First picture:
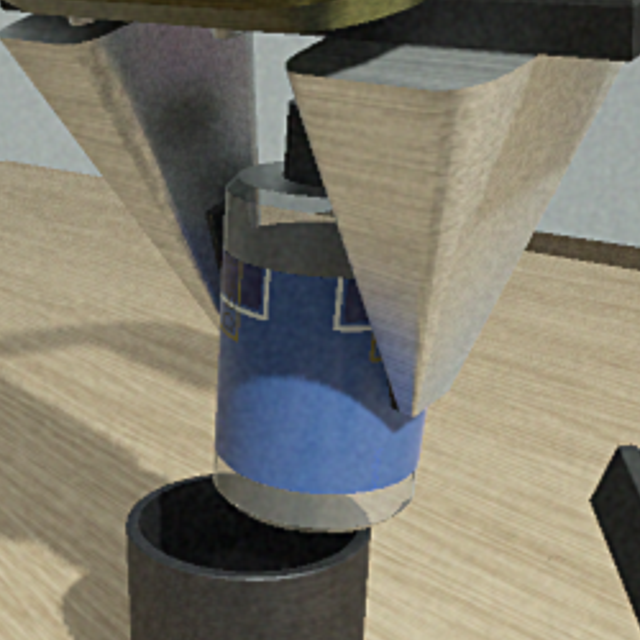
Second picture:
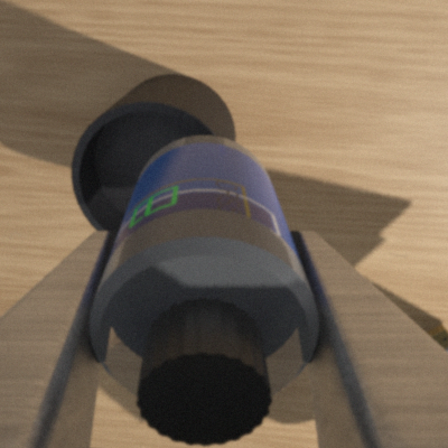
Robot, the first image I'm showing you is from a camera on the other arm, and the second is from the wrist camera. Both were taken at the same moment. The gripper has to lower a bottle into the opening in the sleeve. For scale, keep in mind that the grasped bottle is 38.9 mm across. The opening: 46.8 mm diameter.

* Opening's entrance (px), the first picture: [247, 519]
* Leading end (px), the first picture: [311, 488]
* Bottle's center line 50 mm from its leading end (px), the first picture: [335, 234]
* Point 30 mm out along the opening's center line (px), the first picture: [248, 385]
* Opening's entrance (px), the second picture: [152, 186]
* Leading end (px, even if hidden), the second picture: [204, 201]
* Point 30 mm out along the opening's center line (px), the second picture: [131, 230]
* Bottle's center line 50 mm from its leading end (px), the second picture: [204, 309]
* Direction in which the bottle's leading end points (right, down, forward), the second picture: [0.00, -0.50, 0.87]
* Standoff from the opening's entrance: 1.30 cm
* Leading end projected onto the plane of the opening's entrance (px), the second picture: [207, 184]
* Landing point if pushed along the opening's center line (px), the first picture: [309, 546]
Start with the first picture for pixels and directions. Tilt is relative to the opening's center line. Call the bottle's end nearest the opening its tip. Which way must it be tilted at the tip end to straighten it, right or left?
right
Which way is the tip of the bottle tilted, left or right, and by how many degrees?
Left, 3 degrees
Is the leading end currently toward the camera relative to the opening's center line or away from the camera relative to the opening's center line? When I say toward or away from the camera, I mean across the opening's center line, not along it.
Toward
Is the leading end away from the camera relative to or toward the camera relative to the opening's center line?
Toward
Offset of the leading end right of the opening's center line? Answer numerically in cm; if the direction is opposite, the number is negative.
1.29
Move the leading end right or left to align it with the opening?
Left
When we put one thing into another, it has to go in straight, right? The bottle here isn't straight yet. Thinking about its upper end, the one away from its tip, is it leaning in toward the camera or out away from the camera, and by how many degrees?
In toward the camera, 3 degrees.
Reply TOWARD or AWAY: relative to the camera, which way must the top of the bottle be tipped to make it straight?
AWAY
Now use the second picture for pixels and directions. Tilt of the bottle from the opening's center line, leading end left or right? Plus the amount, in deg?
Left, 4°
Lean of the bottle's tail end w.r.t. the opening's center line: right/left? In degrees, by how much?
Right, 4°
